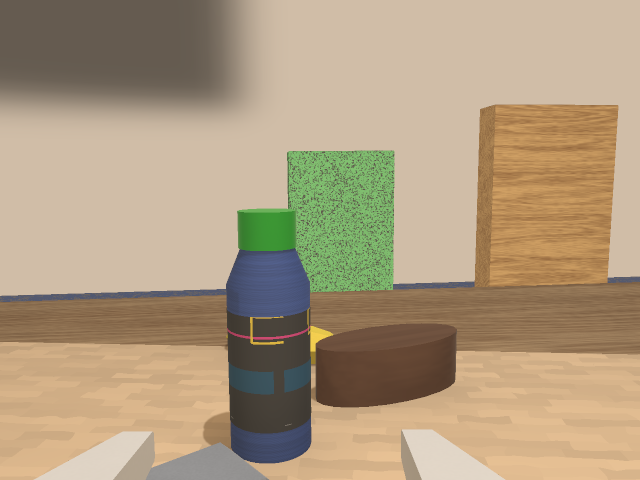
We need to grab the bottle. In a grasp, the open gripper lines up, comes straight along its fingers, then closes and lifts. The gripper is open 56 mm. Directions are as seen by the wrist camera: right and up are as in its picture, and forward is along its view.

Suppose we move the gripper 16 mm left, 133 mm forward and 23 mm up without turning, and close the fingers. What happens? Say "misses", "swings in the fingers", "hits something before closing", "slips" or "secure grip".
secure grip
